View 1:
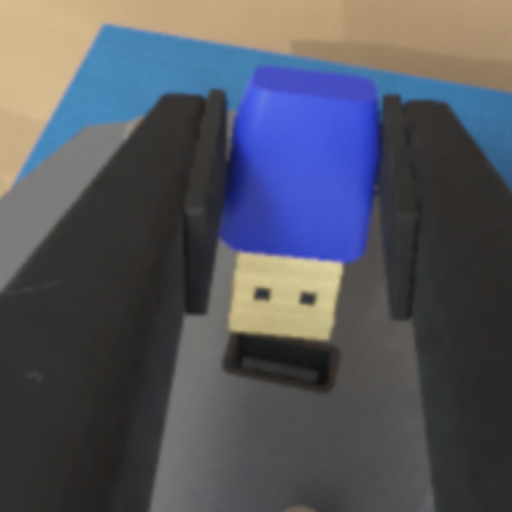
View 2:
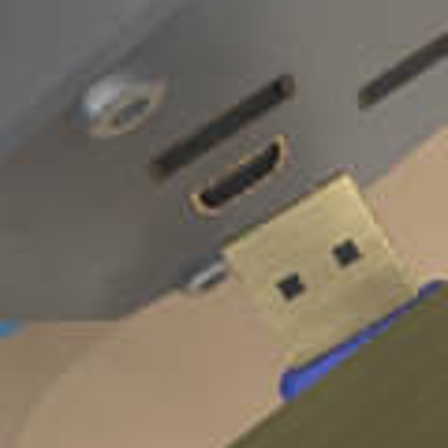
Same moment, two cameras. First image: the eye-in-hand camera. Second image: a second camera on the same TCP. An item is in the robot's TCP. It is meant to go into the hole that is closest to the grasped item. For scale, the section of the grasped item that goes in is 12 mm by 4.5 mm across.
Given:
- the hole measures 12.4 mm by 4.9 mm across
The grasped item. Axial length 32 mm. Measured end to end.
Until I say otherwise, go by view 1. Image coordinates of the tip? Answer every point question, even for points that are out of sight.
(279, 324)
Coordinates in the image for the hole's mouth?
(281, 359)
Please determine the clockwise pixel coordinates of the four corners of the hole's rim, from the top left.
(238, 333), (333, 352), (326, 387), (228, 366)
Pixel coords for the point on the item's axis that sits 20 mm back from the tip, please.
(301, 177)
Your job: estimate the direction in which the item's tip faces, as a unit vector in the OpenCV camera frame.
[-0.14, 0.93, 0.35]
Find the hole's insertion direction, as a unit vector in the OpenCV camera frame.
[-0.06, 0.76, 0.64]
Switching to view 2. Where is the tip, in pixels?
(283, 207)
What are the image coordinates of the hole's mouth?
(222, 127)
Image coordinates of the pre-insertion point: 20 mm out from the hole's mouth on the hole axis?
(356, 321)
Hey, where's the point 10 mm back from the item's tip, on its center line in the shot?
(347, 310)
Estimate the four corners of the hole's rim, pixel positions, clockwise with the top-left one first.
(155, 160), (282, 77), (287, 96), (163, 176)
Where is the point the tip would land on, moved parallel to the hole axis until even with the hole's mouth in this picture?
(224, 122)
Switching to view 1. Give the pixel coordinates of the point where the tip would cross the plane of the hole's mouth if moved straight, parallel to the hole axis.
(277, 365)
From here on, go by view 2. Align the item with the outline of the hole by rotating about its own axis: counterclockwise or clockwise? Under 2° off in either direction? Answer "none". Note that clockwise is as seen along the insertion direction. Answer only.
clockwise
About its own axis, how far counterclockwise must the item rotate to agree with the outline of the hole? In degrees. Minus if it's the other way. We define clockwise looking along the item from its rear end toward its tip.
-10
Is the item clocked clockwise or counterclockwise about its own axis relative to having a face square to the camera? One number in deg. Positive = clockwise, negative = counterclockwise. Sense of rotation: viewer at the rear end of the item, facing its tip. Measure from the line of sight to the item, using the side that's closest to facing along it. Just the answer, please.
-6
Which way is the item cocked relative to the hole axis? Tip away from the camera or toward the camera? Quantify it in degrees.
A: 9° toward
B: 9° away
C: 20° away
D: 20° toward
D
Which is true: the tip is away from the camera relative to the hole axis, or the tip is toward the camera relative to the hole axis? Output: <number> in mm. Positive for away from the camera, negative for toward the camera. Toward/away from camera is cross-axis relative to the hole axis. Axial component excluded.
-0.8
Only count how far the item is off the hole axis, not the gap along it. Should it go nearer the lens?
No
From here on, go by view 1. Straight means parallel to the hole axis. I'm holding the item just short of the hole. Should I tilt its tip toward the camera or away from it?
Away from the camera.
